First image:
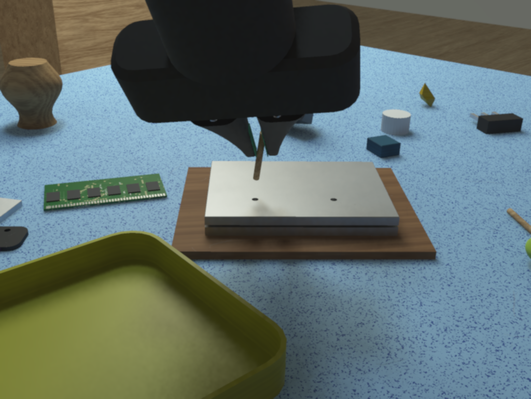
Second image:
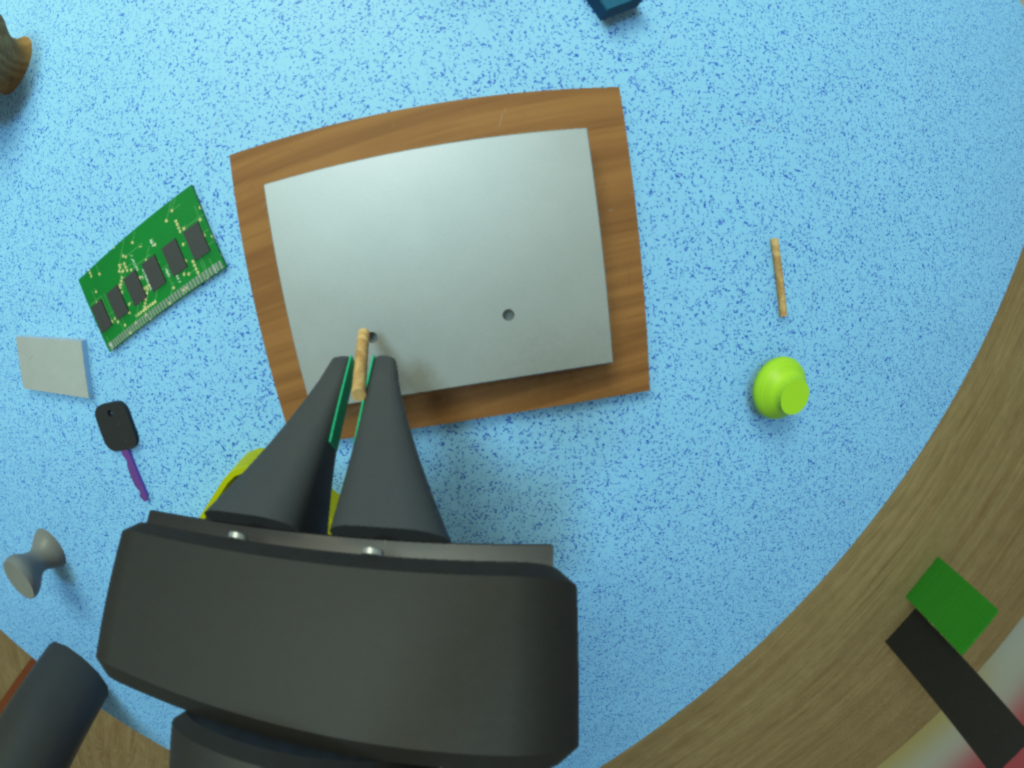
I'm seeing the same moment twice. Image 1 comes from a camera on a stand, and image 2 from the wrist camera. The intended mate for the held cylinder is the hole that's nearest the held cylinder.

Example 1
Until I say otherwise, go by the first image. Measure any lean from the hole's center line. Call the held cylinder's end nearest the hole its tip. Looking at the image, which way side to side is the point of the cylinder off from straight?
Left
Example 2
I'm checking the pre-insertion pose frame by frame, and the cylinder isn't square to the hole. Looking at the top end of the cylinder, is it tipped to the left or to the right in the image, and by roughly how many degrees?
To the right, about 6°
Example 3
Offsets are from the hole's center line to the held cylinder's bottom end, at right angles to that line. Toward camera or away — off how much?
4 mm away from the camera.
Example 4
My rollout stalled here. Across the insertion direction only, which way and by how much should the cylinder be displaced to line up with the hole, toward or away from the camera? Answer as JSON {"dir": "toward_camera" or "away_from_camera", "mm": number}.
{"dir": "toward_camera", "mm": 4}
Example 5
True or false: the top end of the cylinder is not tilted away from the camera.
True
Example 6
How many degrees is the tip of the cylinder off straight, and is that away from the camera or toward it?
17°, away from the camera
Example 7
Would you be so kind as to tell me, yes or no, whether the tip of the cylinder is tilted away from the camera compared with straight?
Yes
